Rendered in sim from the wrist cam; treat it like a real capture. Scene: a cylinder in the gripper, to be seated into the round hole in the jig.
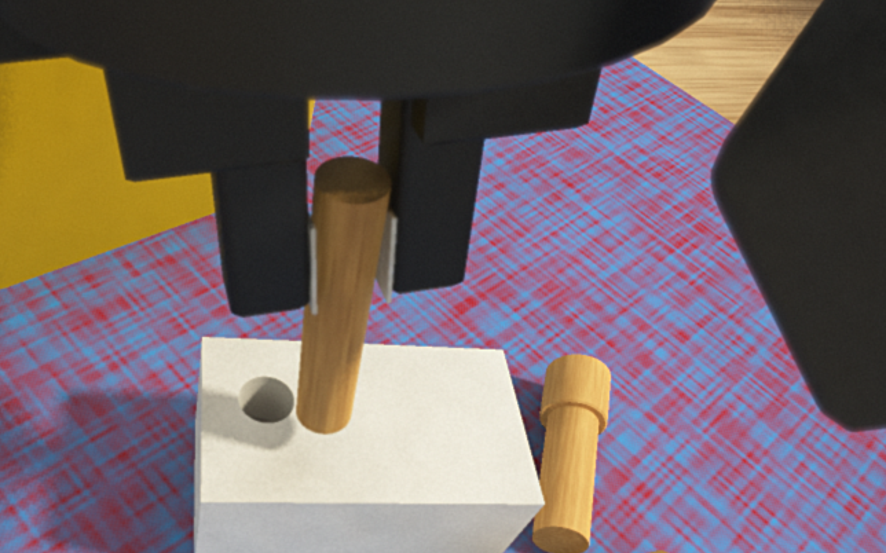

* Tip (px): (323,411)
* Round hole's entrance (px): (266,399)
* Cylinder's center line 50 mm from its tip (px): (349,203)
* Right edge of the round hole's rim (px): (294,406)
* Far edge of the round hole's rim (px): (272,377)
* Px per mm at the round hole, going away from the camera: 4.0
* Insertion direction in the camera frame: [-0.16, 0.58, 0.80]
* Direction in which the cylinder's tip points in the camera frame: [-0.07, 0.63, 0.78]
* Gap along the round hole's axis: 0.94 cm
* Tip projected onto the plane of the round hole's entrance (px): (315,437)
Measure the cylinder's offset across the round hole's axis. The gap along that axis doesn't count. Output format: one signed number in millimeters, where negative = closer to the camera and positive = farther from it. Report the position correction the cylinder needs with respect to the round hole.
6.1
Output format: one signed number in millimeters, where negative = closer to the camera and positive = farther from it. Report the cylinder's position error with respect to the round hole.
-6.1
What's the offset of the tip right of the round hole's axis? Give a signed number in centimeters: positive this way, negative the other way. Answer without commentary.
1.17
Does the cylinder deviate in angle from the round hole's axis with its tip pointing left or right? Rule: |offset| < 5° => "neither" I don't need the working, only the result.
Right
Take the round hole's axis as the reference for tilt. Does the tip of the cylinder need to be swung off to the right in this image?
No.
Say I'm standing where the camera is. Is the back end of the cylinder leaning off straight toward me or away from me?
Away
